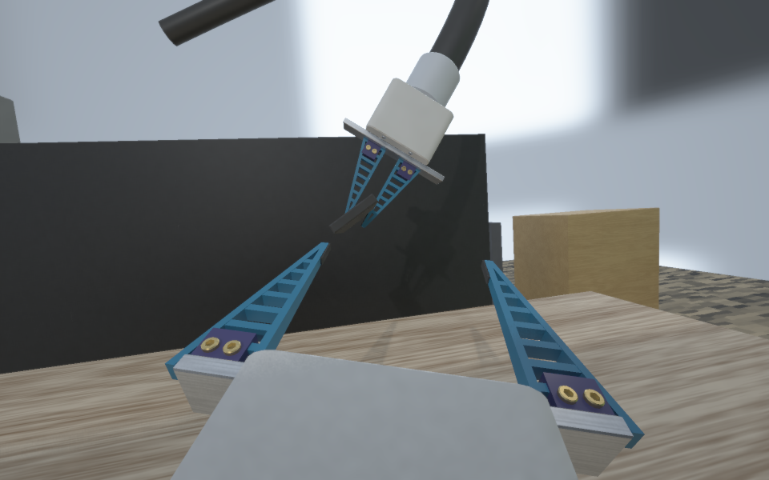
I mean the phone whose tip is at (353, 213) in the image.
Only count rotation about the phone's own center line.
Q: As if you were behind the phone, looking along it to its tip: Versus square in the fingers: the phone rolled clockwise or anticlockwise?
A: Anticlockwise
